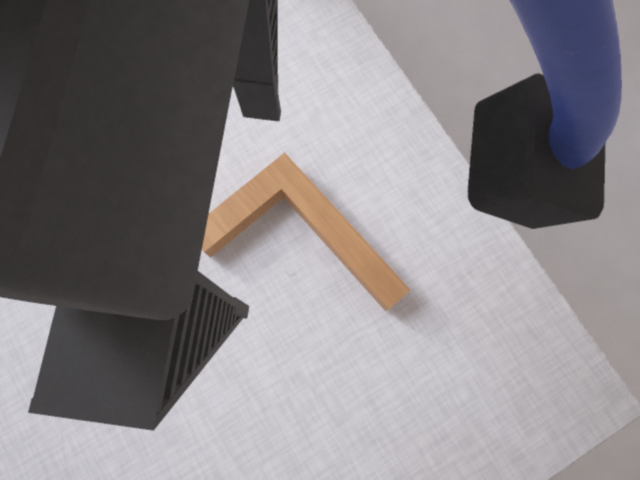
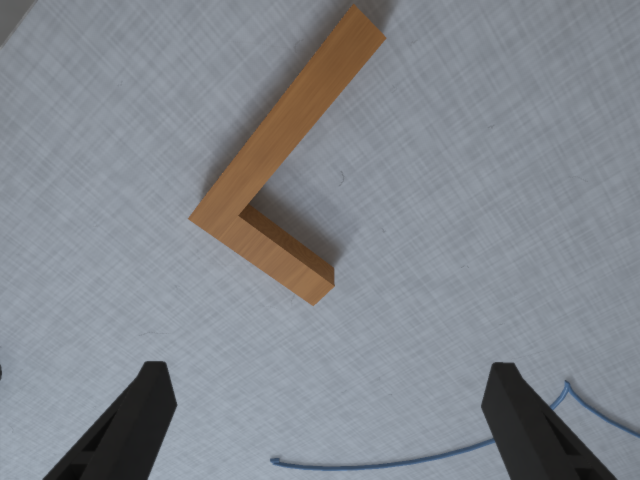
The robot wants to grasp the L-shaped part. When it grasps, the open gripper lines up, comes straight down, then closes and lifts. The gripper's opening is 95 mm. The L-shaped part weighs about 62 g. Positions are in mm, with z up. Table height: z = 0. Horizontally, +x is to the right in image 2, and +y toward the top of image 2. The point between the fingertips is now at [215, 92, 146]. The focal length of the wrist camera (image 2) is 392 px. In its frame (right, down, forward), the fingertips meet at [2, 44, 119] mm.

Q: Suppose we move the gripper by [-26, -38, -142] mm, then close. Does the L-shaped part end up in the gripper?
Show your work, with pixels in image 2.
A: Open fingertips: [217, 256] and [358, 256]
Their height above the table: 4 mm
Way in: clear.
The fingers overlap it by 18 mm from their tips.
Width at the pads: 51 mm
Once gripped, the pads press on it head-on.
Weight: about 62 g
Center of mass: [279, 179], 56 mm horizontally from the middle of where it's gripped
The pads can hold that.
Answer: Yes

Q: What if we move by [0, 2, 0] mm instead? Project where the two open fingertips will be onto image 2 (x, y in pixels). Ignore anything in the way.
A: [171, 379] and [486, 381]
